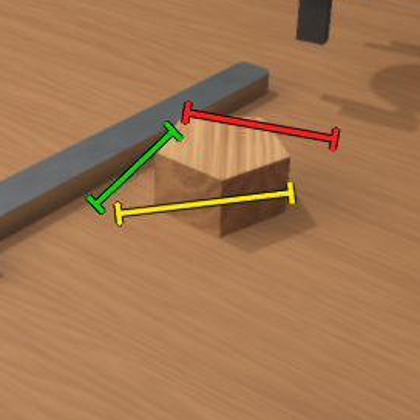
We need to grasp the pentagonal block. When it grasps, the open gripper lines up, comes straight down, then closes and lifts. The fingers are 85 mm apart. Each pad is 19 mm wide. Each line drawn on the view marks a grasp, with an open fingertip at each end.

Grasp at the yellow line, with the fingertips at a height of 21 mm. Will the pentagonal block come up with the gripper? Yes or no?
No
